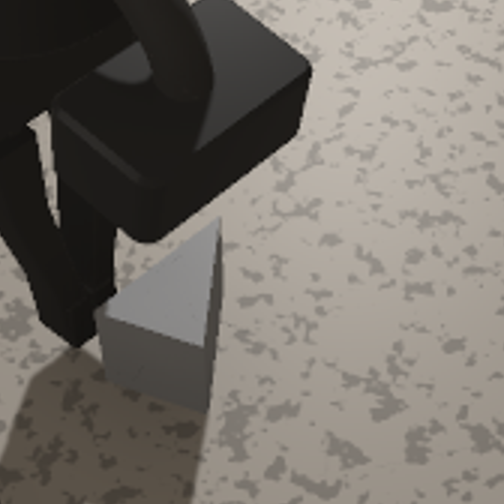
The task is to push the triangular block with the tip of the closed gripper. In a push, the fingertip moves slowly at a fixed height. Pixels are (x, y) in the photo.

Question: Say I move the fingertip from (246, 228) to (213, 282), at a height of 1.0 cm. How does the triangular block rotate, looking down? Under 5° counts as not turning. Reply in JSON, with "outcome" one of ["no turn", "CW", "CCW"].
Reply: {"outcome": "no turn"}
